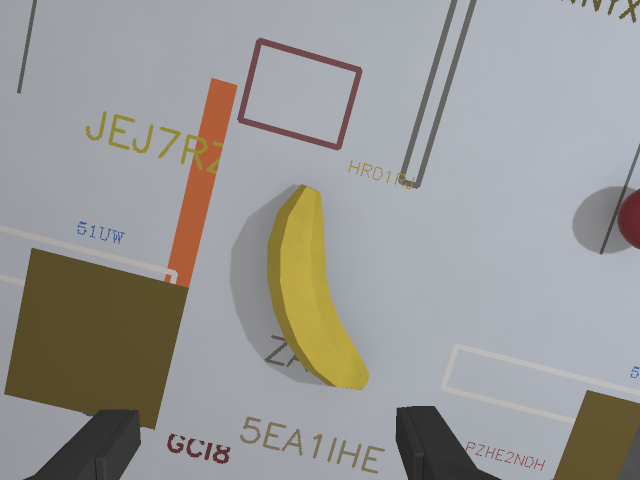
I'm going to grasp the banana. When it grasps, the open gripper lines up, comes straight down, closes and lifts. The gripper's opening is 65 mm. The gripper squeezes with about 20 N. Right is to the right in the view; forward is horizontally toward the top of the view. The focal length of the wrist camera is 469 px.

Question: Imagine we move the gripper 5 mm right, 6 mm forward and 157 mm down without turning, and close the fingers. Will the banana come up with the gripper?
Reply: Yes.

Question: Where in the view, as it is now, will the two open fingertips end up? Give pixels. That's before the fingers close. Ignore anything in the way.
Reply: (244, 269) and (355, 269)

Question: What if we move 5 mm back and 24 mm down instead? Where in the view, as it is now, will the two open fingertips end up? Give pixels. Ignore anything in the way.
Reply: (169, 397) and (380, 395)

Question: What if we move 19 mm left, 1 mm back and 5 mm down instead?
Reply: (76, 418) and (322, 415)

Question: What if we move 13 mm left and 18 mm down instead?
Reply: (118, 393) and (342, 391)

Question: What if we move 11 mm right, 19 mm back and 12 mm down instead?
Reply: (197, 465) and (423, 462)

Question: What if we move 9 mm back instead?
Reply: (142, 458) and (394, 454)

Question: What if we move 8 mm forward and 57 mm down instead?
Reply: (193, 322) and (367, 321)
